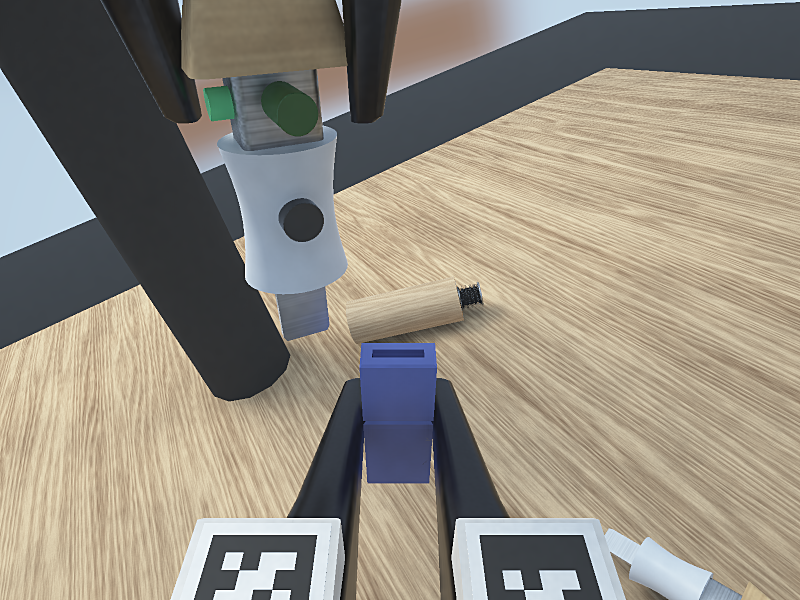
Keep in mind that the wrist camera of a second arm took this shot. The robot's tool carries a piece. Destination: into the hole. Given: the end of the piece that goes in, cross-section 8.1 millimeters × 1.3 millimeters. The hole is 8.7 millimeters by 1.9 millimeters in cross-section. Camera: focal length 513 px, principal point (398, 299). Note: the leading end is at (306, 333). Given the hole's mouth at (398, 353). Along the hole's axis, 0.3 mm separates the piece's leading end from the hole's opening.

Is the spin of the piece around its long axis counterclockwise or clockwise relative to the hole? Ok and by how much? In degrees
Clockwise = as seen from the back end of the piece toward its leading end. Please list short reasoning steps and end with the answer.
Across its leading end, its midline runs from (286, 339) to (326, 328)
Matched to the hole, that would run from (286, 333) to (327, 333)
So it's rolled about 26° counterclockwise
Answer: 26° counterclockwise
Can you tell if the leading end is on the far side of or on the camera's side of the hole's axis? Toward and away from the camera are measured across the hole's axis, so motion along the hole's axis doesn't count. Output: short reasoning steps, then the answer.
Leading end at (306, 333), hole at (398, 353)
Gap along the axis ≈ 0.3 mm
Pushed straight in, it lands at (306, 334)
Its miss has a component of 26.5 px away from the camera
Scale that way ≈ 4.05 px/mm
Offset = 26.5 / 4.05 = 6.5 mm
Answer: Far side
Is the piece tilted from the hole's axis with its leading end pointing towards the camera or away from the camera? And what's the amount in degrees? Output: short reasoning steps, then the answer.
Leading end at (306, 333)
30 mm back along its center line: (282, 164)
If it were straight, that would be at (282, 173)
The difference has a component of 9.4 px away from the camera
At about 3.08 px/mm, that's 9.4 / 3.08 = 3.1 mm
Its back end leans asin(3.1 / 30) = 6° that way, so its leading end points towards the camera
Answer: 6° towards
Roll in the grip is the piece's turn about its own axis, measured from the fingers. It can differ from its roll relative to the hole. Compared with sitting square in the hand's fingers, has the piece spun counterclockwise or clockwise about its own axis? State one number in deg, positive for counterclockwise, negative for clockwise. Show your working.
Across its leading end, its midline runs from (286, 339) to (326, 328)
Square in the fingers, that would run from (286, 334) to (327, 333)
So it's rolled about 26° counterclockwise
Answer: 26
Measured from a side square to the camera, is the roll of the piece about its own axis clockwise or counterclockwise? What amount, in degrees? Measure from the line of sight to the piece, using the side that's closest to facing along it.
12° counterclockwise
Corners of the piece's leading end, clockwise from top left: (285, 337), (325, 326), (327, 329), (287, 341)
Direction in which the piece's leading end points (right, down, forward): [0.02, 0.84, 0.55]
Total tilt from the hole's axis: 6°
